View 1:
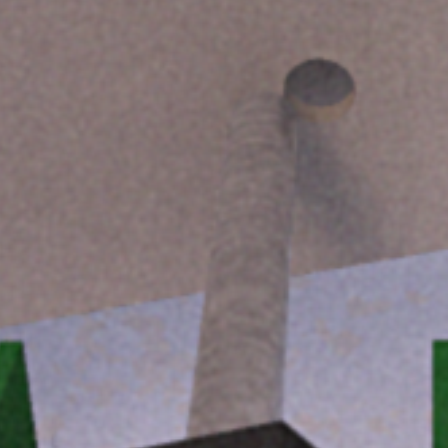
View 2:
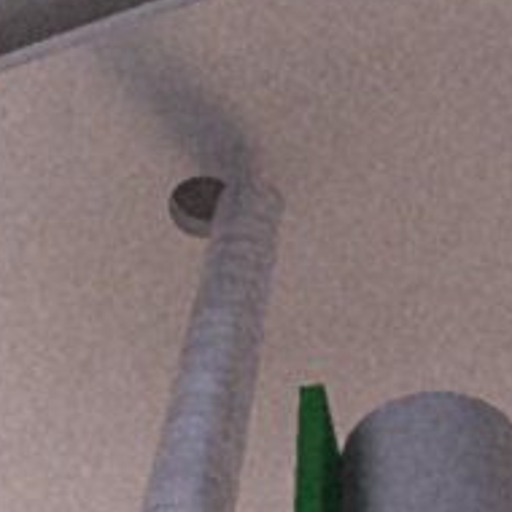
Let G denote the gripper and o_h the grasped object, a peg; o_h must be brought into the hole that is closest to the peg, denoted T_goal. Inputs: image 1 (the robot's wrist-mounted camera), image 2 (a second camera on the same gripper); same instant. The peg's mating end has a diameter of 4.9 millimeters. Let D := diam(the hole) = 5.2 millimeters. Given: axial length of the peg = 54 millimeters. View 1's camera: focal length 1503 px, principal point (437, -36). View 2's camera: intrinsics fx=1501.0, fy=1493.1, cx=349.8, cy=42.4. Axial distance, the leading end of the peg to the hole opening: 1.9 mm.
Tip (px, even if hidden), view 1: (263, 115)
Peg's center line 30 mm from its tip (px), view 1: (237, 406)
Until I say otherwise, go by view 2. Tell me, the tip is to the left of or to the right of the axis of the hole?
Right
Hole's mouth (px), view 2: (204, 207)
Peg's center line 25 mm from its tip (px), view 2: (203, 435)
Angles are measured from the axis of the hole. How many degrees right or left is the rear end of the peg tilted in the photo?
2.2° left.
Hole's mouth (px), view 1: (319, 91)
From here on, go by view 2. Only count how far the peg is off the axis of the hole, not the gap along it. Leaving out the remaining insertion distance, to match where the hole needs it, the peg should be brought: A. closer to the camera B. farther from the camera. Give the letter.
B
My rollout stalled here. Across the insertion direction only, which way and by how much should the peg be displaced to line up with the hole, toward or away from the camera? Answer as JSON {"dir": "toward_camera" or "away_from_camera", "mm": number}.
{"dir": "away_from_camera", "mm": 2.1}
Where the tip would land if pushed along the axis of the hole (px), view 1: (265, 102)
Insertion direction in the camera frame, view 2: [0.01, -0.42, 0.91]
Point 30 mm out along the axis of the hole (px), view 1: (289, 368)
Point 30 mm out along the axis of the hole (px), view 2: (149, 491)
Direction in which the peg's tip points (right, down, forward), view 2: [0.05, -0.42, 0.90]
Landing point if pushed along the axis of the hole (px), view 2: (254, 189)
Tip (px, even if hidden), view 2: (252, 203)
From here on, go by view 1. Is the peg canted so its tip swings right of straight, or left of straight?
Left
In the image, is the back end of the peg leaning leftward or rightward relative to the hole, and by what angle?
Rightward, 2.3°
